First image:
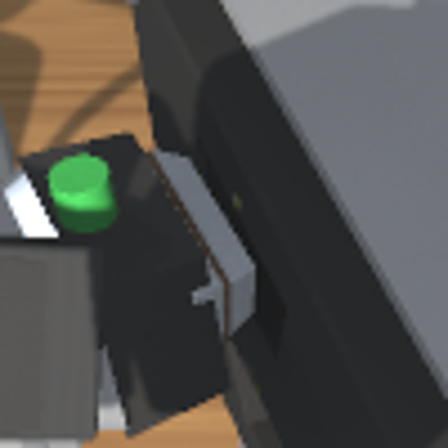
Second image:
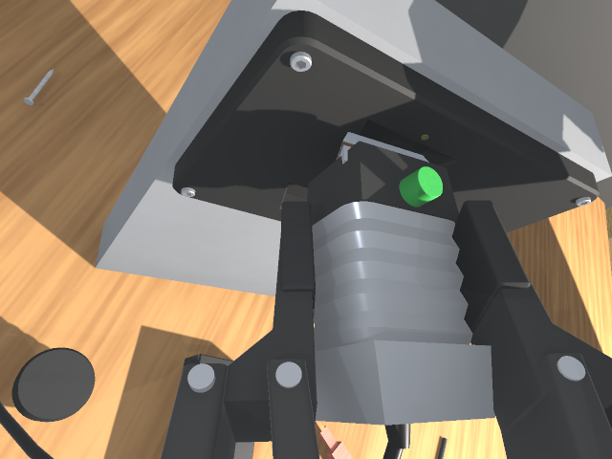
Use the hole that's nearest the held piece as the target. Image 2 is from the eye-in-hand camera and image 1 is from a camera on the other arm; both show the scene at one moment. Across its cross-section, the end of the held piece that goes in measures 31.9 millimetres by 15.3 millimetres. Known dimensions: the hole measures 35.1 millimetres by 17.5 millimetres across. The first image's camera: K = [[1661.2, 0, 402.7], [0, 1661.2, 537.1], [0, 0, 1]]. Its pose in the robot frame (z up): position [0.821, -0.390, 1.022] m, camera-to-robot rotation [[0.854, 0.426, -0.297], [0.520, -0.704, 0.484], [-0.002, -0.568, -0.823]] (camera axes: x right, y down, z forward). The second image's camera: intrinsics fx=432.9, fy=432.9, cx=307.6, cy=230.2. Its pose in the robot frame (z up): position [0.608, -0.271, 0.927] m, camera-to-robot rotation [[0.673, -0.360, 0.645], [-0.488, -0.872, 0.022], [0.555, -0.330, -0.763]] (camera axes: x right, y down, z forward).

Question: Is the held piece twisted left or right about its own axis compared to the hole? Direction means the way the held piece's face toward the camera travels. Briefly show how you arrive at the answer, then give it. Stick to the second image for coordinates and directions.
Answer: Across its leading end, its midline runs from (336, 143) to (406, 164)
Matched to the hole, that would run from (339, 142) to (404, 165)
So it's rolled about 5° left
Answer: Left

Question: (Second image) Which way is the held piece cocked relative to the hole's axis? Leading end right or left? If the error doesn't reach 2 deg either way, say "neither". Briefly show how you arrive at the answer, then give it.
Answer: Leading end at (373, 154)
50 mm back along its center line: (389, 328)
If it were straight, that would be at (386, 327)
The difference has a component of 2.3 px right
At about 4.08 px/mm, that's 2.3 / 4.08 = 0.6 mm
Its rear end leans asin(0.6 / 50) = 1° that way, so its leading end points left
Answer: neither

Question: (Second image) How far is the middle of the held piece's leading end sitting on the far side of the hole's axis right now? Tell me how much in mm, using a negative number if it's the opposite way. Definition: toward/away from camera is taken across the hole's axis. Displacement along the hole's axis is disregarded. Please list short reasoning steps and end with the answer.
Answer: The second image: leading end at (373, 154), hole at (393, 156)
The first image: leading end at (227, 245), hole at (244, 265)
Let g be the gap along the axis, d the offset away from the second image's camera, and s the offset to the right in the second image
s ≈ -5.8 mm
In the second image it looks -1.4 mm out along the axis: 0.85 g + 0.53 d + 0.01 s = -1.4
In the first image it looks -3.5 mm across the axis (down is positive): 1.0 d + 0.02 s = -3.5
Solving: g = 0.5 mm, d = -3.4 mm
Answer: -3.4

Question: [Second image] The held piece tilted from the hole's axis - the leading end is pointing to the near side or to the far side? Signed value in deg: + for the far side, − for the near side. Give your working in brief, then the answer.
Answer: Leading end at (373, 154)
50 mm back along its center line: (389, 328)
If it were straight, that would be at (386, 327)
The difference has a component of 1.6 px to the far side
At about 0.75 px/mm, that's 1.6 / 0.75 = 2.1 mm
Its rear end leans asin(2.1 / 50) = 2° that way, so its leading end points to the near side
Answer: -2
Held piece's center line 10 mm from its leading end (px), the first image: (162, 267)
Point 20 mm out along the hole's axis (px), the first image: (109, 306)
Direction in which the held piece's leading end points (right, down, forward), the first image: [0.90, -0.36, 0.22]
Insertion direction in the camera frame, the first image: [0.92, -0.32, 0.22]
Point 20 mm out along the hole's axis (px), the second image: (399, 218)
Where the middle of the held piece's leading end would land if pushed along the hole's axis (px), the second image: (373, 153)
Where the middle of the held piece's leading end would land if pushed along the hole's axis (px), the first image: (230, 244)
